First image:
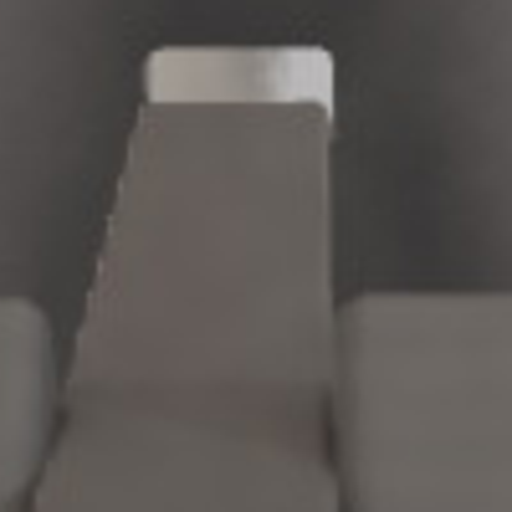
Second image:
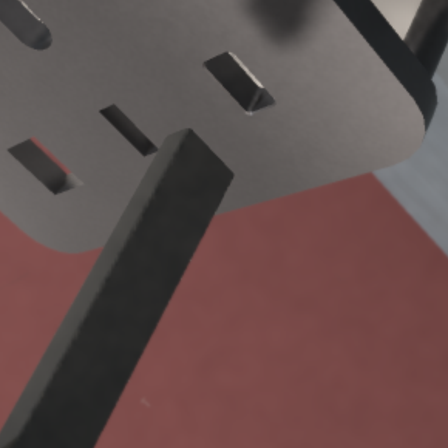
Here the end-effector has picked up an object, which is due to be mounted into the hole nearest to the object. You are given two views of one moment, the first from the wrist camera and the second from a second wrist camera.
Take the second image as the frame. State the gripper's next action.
It's lined up and straight, so push it straight in.

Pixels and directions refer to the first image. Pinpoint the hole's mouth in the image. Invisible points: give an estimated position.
[239, 98]

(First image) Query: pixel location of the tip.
[233, 149]

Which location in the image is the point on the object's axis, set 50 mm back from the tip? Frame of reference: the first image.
[194, 482]

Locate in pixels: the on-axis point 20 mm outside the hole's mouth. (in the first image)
[228, 188]

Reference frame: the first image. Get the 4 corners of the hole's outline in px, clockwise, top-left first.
[146, 50], [331, 48], [332, 146], [148, 148]

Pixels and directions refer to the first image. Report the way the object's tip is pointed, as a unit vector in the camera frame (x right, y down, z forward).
[0.09, -0.22, 0.97]

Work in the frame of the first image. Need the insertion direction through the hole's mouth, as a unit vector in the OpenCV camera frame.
[0.09, -0.23, 0.97]

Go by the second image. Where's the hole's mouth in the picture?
[238, 84]

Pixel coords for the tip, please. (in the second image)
[200, 155]

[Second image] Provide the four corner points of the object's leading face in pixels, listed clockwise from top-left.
[164, 135], [190, 125], [237, 175], [210, 183]

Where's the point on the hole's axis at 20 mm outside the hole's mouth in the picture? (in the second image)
[173, 206]

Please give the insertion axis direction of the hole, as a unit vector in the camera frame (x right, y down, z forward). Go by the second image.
[0.46, -0.80, 0.38]

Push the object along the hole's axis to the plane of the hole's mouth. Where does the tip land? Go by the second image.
[238, 84]

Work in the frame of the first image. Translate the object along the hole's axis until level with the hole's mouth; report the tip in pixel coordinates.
[239, 98]
